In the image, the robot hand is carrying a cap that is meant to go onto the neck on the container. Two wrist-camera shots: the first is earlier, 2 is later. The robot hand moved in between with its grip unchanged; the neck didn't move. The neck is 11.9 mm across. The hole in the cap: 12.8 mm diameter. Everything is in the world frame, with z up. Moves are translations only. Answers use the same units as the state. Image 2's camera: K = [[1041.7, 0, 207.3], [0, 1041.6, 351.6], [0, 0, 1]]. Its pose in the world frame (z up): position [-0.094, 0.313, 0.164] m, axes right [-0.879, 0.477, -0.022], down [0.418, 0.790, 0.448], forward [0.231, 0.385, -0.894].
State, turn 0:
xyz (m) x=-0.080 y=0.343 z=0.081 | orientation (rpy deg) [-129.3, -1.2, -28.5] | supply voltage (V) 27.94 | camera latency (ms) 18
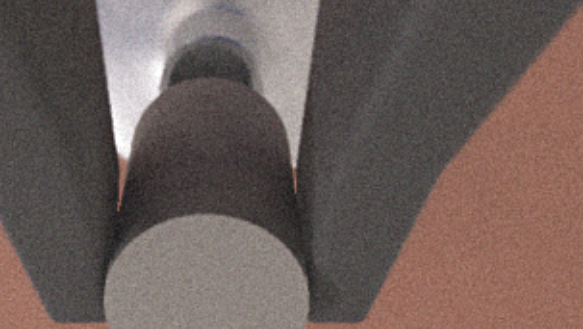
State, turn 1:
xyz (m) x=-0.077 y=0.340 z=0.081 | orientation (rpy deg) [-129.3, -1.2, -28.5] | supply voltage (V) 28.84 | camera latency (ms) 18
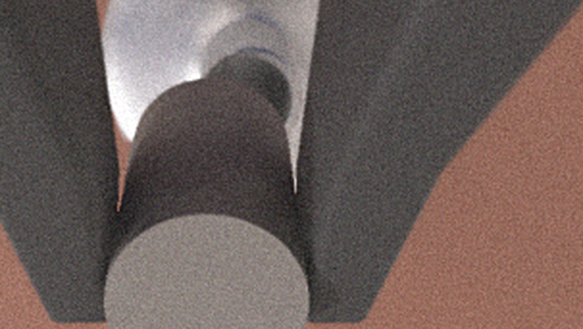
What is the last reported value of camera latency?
18 ms
